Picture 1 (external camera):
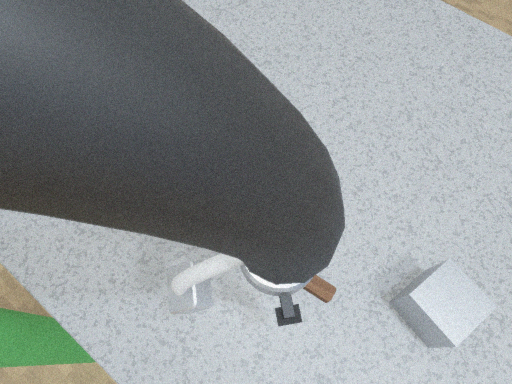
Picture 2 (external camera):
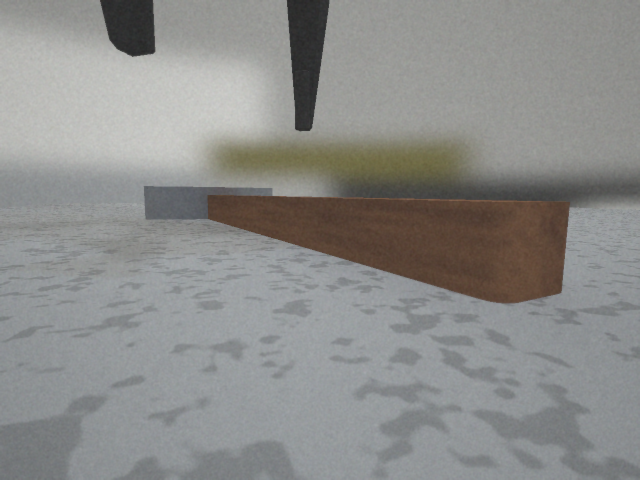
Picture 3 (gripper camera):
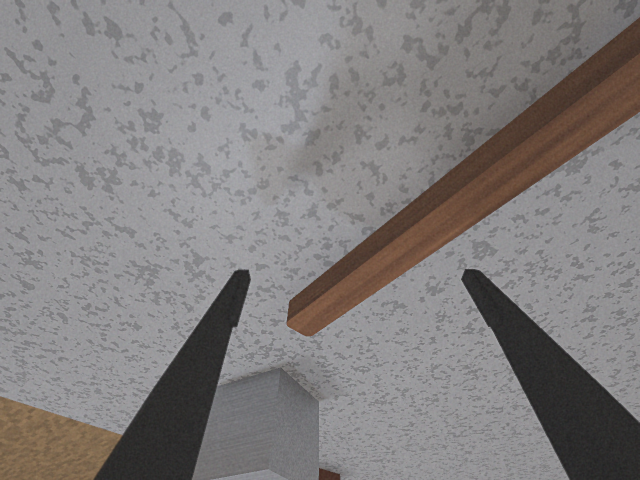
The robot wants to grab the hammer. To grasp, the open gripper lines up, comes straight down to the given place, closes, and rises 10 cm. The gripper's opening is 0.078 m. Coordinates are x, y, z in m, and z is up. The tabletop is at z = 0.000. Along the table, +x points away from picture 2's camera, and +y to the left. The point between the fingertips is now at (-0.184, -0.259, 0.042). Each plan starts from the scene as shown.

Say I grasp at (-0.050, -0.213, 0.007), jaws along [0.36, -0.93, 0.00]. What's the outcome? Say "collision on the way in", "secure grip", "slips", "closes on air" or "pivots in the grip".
secure grip

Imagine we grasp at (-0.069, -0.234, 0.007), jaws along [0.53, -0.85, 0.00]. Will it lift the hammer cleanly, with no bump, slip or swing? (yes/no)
yes

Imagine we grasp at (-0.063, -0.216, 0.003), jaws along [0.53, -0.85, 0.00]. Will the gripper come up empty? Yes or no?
No

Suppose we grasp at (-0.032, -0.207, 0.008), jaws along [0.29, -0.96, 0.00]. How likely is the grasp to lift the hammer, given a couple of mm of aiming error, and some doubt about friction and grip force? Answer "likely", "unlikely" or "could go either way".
unlikely

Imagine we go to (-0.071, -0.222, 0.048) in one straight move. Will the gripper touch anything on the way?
No

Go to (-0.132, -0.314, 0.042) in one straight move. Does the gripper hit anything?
No.

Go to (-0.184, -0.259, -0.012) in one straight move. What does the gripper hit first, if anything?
The hammer

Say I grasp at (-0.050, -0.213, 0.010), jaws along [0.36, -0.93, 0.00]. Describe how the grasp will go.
It's held firmly, and lifts cleanly.

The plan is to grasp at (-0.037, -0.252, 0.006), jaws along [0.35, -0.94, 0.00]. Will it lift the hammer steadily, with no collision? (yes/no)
no

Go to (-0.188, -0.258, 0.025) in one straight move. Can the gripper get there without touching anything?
Yes.

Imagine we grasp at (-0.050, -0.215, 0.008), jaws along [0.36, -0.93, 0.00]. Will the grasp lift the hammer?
Yes.

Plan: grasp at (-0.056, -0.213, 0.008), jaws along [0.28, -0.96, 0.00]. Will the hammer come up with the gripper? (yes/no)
yes
